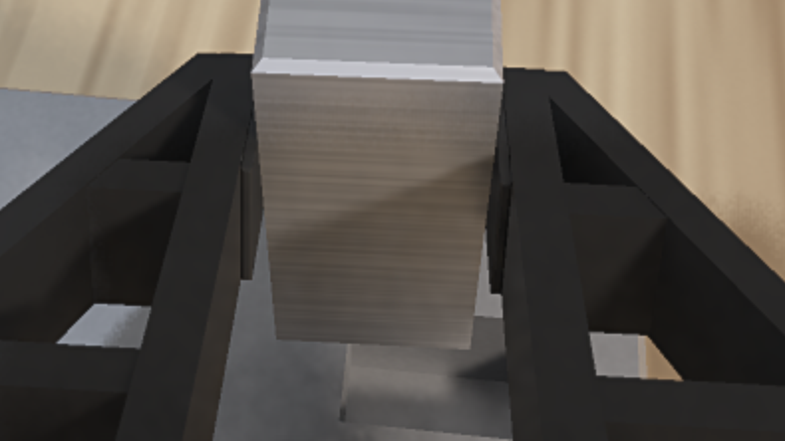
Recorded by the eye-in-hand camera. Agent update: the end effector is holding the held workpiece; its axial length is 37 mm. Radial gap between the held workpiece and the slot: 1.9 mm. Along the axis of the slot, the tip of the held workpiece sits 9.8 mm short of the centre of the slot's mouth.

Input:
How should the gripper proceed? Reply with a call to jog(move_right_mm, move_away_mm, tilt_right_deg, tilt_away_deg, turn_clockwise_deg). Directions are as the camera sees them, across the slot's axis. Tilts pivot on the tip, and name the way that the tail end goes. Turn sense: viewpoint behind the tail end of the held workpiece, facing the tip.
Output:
jog(7.4, 0.0, 1, 0, 3)
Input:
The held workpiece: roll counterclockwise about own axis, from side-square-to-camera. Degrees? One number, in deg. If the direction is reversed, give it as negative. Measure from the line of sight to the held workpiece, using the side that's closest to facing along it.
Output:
-1
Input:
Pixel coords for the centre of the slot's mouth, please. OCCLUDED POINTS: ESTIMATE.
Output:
(456, 371)
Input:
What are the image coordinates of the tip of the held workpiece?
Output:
(374, 307)
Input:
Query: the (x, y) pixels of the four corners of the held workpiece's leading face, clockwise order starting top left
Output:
(291, 271), (460, 280), (461, 345), (285, 336)
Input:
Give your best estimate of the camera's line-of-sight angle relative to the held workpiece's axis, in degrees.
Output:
28°
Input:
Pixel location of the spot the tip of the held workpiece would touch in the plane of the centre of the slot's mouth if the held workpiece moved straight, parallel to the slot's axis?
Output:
(371, 361)
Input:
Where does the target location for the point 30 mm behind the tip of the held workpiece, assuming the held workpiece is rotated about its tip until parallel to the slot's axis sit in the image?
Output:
(384, 91)
